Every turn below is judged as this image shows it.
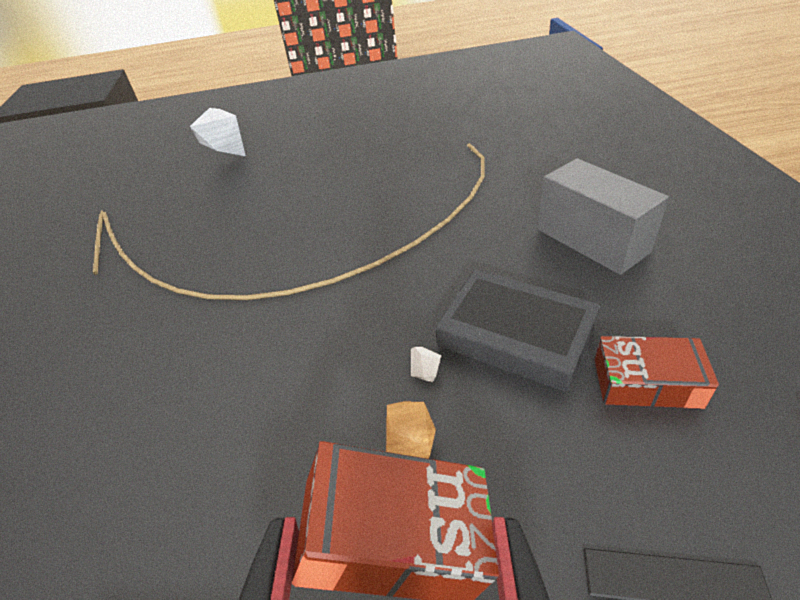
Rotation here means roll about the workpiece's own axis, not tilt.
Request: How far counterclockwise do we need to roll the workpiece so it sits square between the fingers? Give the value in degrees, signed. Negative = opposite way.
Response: 17
